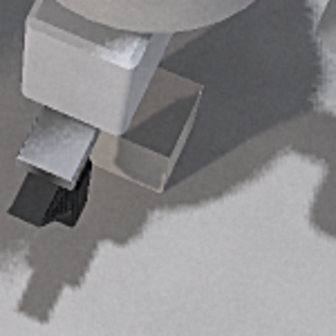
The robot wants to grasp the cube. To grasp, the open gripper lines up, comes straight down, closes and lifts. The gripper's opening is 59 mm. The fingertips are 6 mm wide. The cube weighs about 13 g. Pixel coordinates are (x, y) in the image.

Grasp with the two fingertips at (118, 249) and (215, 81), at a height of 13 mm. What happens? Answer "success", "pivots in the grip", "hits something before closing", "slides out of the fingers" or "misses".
success
